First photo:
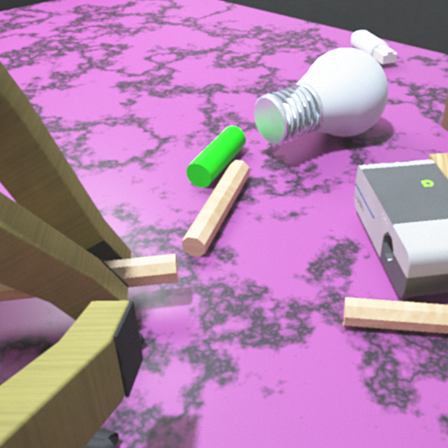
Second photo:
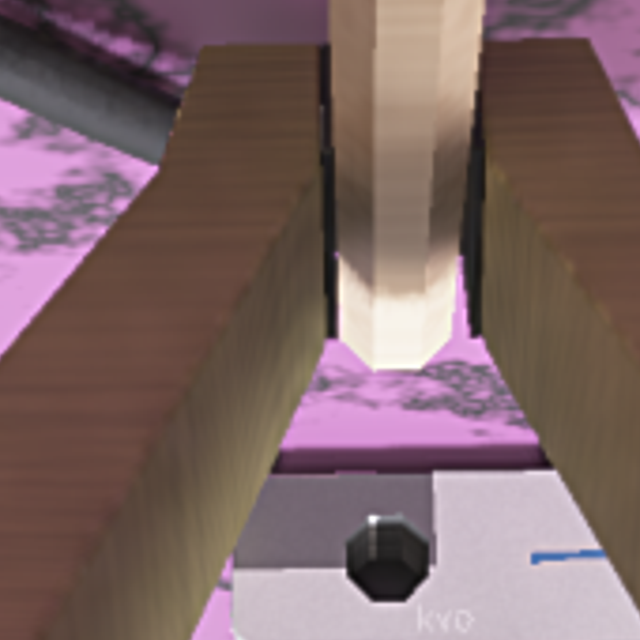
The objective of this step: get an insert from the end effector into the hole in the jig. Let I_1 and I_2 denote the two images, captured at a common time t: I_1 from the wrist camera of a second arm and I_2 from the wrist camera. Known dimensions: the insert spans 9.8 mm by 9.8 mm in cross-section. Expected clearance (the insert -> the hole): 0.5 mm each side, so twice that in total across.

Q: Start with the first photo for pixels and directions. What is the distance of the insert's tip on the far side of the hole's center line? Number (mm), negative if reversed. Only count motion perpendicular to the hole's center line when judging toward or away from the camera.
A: 0.1
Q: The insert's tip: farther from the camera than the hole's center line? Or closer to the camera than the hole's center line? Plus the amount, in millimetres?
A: Farther, 0.1 mm
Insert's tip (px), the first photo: [176, 268]
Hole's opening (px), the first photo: [388, 246]
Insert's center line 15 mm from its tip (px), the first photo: [134, 272]
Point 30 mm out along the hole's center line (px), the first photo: [311, 254]
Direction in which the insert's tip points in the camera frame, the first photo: [0.98, -0.10, 0.14]
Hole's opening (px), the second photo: [387, 557]
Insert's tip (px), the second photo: [394, 316]
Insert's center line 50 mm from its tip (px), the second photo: [404, 19]
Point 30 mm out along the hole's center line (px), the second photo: [389, 486]
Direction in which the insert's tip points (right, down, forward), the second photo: [0.01, 0.59, 0.80]
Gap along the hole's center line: 79.4 mm
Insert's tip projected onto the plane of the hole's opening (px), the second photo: [387, 557]
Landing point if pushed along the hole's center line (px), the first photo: [388, 246]
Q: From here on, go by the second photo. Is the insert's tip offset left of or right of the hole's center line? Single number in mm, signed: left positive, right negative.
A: 0.0
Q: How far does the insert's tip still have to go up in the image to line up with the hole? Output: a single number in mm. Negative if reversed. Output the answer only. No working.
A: -0.1
